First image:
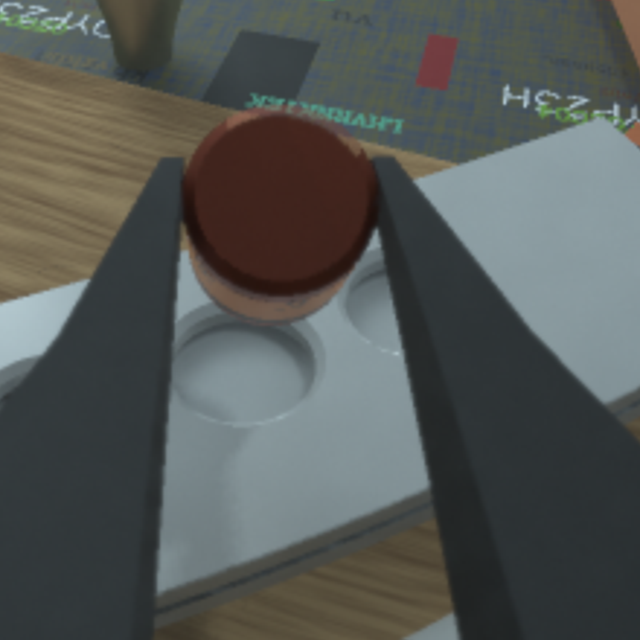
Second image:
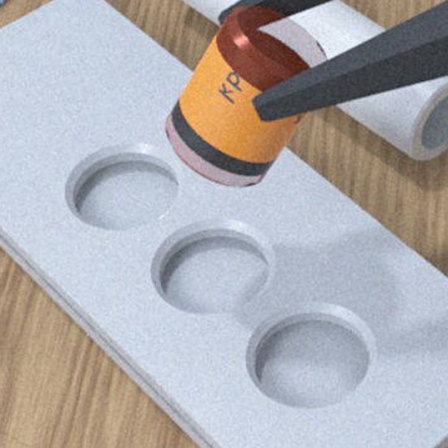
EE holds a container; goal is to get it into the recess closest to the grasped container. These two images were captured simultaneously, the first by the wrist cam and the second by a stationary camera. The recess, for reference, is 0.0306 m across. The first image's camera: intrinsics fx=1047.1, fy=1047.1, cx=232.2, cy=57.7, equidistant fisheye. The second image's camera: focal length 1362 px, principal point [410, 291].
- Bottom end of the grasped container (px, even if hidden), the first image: [270, 247]
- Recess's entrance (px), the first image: [242, 358]
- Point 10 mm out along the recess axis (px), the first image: [242, 327]
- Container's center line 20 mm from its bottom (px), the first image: [275, 222]
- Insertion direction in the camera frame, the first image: [0.00, 0.83, 0.56]
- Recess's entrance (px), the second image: [213, 265]
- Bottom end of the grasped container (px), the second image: [212, 152]
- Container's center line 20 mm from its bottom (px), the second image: [249, 94]
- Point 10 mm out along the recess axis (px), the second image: [209, 241]
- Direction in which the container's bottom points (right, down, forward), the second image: [-0.53, 0.67, 0.52]
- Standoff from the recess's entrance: 37.8 mm
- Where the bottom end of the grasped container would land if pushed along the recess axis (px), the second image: [228, 247]
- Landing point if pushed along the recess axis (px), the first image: [266, 379]
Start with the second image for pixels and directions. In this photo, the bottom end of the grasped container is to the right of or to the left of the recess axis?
Right
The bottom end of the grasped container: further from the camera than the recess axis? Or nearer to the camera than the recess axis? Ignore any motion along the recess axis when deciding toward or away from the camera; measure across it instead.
Further
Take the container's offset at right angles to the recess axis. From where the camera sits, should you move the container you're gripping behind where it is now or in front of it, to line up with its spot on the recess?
In front
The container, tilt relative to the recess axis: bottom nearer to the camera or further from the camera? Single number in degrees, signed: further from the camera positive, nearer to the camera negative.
-5.7
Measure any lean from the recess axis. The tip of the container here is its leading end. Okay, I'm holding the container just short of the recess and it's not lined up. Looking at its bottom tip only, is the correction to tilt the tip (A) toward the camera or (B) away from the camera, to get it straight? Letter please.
B
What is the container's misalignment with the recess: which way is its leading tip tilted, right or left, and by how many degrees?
Left, 34.1 degrees
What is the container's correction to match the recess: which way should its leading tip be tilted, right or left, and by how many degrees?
Right, 34.1 degrees
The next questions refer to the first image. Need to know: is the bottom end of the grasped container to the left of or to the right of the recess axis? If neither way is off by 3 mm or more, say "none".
Right
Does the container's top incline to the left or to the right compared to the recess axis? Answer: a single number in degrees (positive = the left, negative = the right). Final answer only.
-1.5
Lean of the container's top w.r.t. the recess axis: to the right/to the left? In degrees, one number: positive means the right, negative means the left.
1.5
